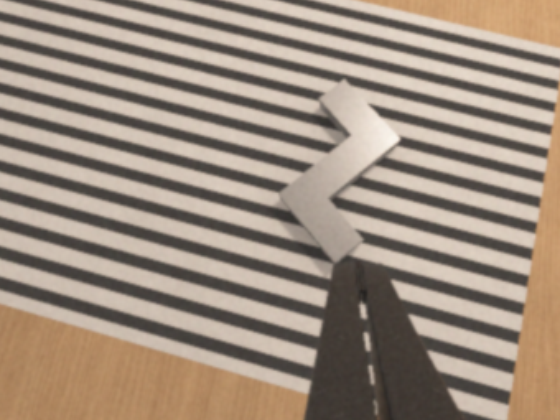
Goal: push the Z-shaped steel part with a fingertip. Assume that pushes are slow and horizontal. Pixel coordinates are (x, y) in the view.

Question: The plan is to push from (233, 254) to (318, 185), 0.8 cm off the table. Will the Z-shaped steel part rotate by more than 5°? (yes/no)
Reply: no
